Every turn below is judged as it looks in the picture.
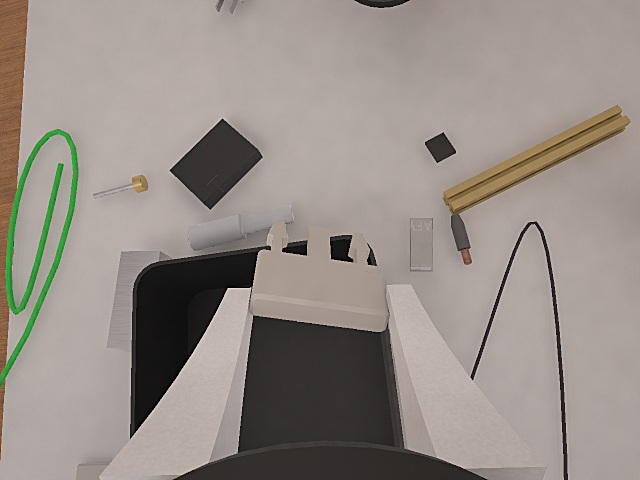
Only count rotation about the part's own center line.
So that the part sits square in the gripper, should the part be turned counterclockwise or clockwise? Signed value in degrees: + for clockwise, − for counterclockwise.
-11
